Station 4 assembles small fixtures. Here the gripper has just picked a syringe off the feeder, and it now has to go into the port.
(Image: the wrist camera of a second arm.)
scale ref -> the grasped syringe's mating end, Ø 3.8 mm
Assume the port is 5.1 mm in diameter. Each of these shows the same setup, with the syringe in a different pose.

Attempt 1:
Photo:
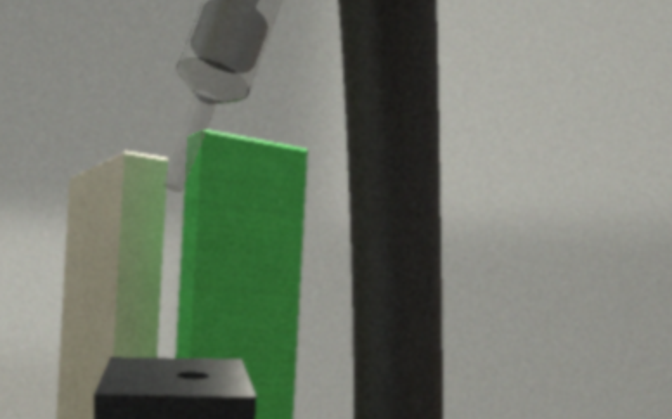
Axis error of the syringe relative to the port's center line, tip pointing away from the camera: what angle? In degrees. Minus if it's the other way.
-18

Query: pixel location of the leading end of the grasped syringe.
[172, 187]

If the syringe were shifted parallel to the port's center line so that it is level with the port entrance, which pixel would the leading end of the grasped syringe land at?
[169, 372]

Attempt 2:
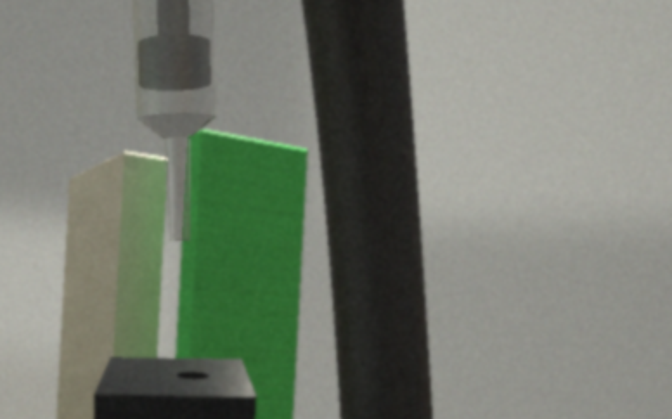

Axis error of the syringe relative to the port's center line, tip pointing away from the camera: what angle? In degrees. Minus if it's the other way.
0

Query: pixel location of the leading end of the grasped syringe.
[179, 240]

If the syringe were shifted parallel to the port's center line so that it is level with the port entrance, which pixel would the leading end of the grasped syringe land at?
[176, 370]

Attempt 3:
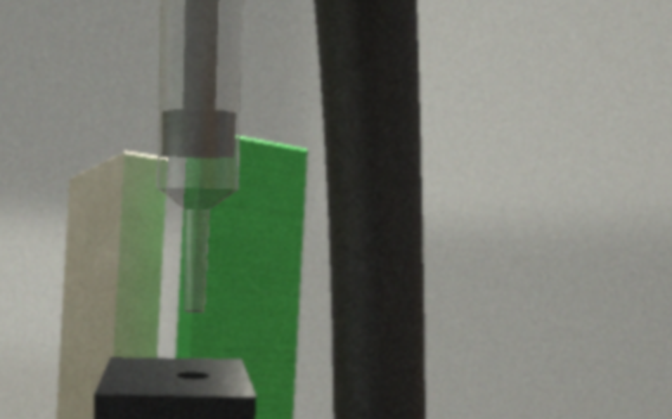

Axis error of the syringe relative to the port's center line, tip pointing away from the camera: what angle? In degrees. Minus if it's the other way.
0

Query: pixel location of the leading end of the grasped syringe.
[194, 311]

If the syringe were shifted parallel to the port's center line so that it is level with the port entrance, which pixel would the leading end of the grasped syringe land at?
[192, 375]

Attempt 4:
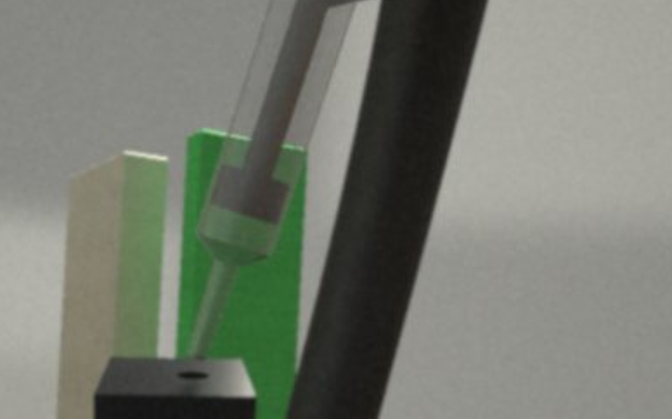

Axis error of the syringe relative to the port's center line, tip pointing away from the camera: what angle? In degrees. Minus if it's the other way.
-1

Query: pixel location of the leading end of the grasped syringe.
[196, 356]

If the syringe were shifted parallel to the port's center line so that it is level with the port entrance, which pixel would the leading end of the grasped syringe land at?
[195, 373]

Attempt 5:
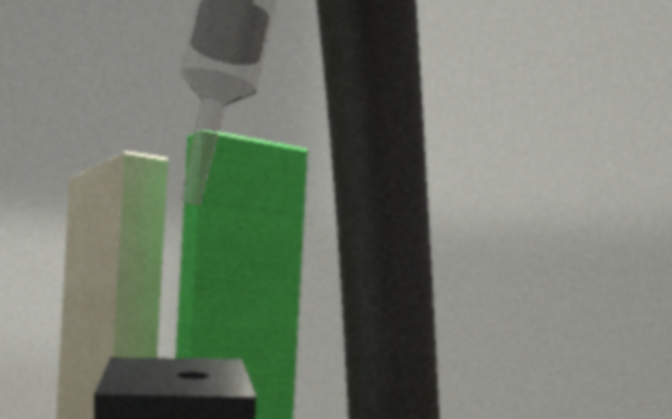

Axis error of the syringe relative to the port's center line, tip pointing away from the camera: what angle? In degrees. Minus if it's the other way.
-6

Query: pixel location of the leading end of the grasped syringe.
[190, 202]

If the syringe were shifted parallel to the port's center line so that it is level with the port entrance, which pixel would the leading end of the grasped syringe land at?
[186, 371]

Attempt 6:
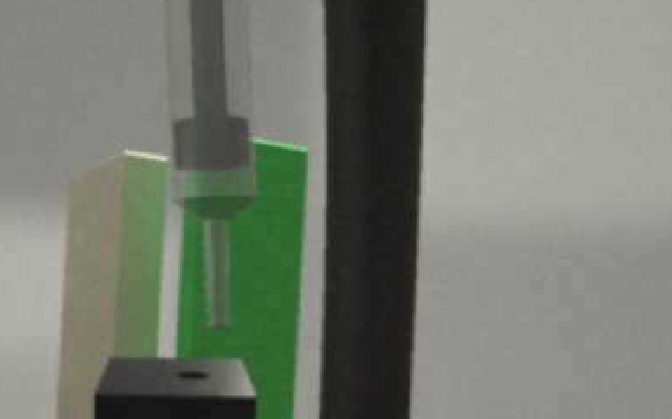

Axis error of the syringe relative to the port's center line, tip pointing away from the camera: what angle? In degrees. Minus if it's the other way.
-4

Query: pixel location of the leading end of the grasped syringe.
[218, 326]

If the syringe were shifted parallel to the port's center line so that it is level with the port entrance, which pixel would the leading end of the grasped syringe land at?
[217, 383]

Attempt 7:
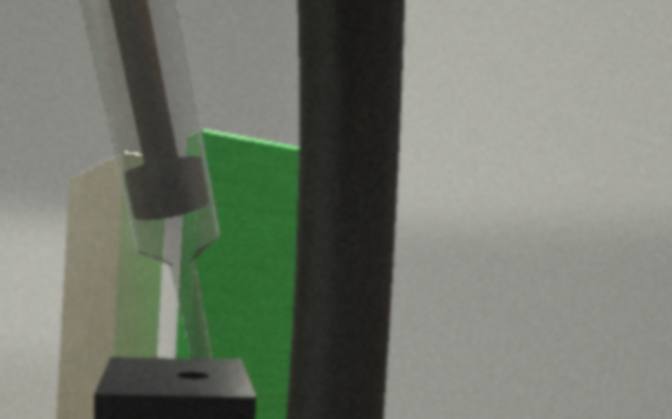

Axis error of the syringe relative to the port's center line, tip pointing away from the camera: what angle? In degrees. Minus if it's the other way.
+13

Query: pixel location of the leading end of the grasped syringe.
[201, 356]

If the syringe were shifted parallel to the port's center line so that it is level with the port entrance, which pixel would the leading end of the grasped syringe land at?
[200, 378]

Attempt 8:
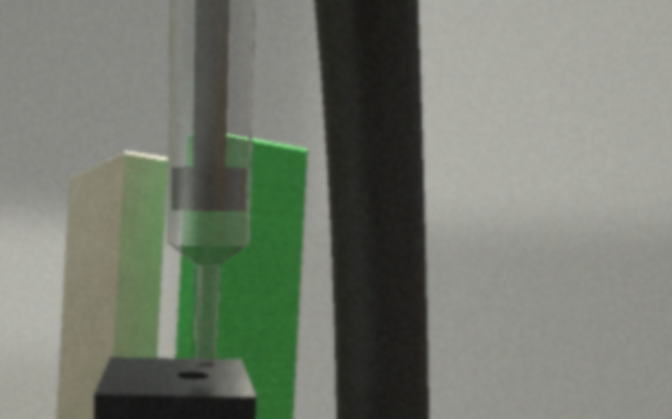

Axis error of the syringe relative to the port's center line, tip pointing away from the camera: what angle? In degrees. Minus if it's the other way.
+1

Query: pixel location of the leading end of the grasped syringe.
[205, 364]

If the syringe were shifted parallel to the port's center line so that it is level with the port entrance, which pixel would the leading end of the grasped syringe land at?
[205, 379]
